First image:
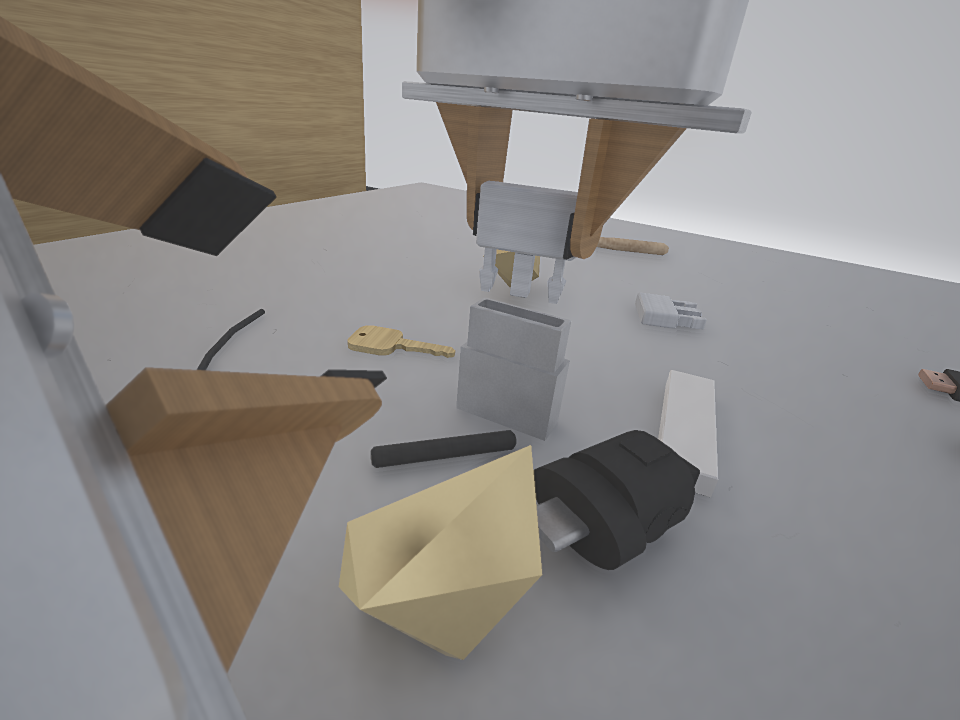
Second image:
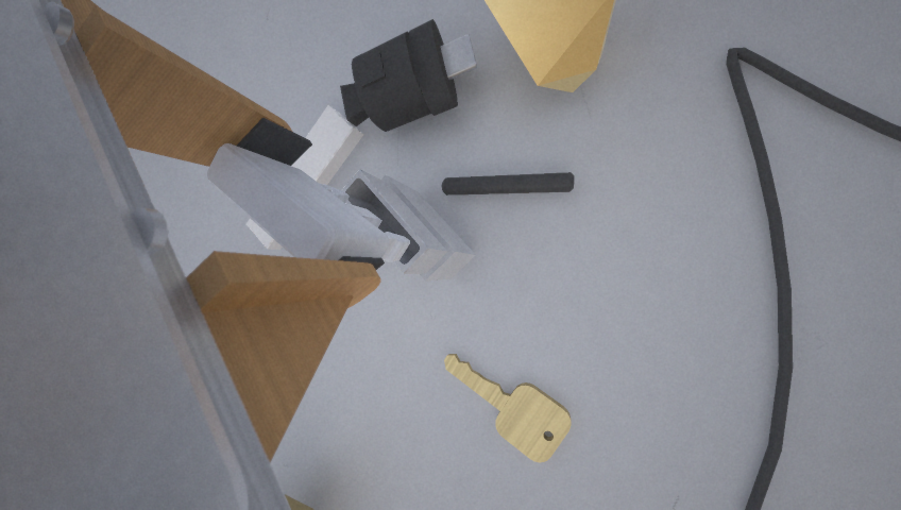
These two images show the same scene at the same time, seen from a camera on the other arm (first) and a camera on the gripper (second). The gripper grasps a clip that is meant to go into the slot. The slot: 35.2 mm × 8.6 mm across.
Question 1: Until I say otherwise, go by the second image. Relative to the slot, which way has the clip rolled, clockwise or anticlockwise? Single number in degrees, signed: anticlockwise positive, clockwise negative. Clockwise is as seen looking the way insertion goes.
11.9
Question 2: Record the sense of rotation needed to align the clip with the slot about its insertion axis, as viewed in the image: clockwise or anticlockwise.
clockwise
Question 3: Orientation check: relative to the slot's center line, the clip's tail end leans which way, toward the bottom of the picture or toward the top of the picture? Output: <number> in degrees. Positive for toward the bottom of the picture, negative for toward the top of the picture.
0.5
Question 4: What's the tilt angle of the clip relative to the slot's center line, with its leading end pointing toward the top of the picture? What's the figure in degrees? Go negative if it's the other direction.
0.5
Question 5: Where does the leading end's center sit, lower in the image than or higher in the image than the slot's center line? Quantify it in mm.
lower, 2 mm
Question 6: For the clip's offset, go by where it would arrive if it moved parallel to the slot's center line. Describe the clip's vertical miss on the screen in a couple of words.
Too far down
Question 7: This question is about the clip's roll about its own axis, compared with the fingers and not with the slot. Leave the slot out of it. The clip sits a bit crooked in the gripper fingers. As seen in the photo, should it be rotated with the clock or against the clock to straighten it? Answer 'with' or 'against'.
with
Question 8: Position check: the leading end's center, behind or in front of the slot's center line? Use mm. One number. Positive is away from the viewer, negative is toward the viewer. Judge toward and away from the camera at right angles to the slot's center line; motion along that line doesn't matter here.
-1
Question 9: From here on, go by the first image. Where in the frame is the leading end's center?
x=519, y=294
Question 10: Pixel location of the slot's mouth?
x=520, y=312
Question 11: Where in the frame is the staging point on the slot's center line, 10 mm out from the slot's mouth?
x=523, y=289
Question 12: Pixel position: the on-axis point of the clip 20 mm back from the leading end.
x=526, y=244
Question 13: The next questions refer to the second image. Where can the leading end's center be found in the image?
x=369, y=224
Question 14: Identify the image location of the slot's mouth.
x=380, y=219
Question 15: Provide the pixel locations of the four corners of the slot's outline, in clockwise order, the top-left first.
x=358, y=176, x=421, y=248, x=404, y=266, x=343, y=193
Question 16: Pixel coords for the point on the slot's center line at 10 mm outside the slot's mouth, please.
x=364, y=215
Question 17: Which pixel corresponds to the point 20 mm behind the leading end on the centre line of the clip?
x=328, y=215
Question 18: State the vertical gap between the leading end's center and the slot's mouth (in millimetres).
7 mm
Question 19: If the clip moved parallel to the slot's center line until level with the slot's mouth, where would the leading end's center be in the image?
x=380, y=227
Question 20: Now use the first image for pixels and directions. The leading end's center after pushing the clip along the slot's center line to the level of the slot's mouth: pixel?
x=517, y=310
